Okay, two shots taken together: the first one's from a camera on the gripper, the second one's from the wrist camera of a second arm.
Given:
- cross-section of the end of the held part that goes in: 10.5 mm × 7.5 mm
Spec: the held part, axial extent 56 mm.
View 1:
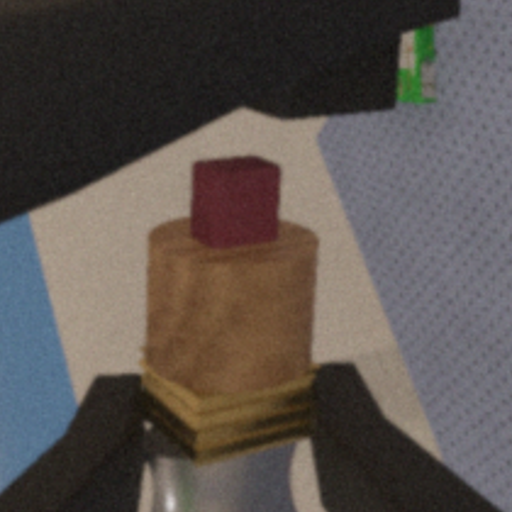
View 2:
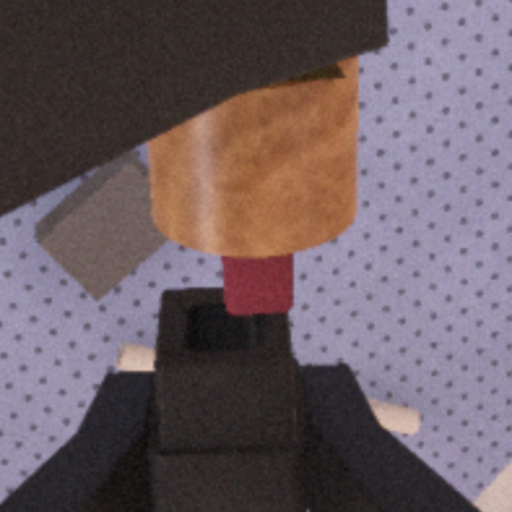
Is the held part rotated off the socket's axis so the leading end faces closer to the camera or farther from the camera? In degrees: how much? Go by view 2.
0 deg

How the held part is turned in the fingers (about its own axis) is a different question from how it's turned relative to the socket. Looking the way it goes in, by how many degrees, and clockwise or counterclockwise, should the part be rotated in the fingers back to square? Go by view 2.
It should be rotated 30° counterclockwise back to square.

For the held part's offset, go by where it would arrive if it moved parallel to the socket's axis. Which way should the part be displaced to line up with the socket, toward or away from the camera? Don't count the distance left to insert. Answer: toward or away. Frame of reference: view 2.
away

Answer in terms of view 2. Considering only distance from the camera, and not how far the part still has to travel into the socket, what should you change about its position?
Move it farther from the camera

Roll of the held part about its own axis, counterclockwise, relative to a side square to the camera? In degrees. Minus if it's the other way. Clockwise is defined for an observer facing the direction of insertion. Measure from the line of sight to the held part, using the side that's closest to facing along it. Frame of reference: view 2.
4

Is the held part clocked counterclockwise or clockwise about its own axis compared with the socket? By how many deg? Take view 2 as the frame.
3 deg counterclockwise

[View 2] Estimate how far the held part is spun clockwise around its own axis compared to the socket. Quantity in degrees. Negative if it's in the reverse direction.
-3
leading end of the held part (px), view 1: [236, 163]
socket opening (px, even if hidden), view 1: [304, 104]
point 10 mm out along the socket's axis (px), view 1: [299, 178]
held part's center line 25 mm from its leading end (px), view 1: [229, 337]
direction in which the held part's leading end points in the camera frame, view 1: [0.04, -0.96, -0.28]
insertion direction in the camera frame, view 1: [0.05, -0.96, -0.28]
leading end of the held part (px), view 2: [257, 291]
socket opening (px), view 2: [223, 322]
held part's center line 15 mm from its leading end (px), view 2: [253, 168]
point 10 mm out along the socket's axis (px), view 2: [219, 248]
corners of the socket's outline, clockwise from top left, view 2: [187, 299], [259, 297], [261, 347], [184, 349]
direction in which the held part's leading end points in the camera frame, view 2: [0.04, 0.90, 0.42]
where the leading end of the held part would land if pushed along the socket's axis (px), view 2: [259, 354]
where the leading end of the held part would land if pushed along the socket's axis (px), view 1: [239, 102]

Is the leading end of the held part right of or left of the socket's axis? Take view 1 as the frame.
left

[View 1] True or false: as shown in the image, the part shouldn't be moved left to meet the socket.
True
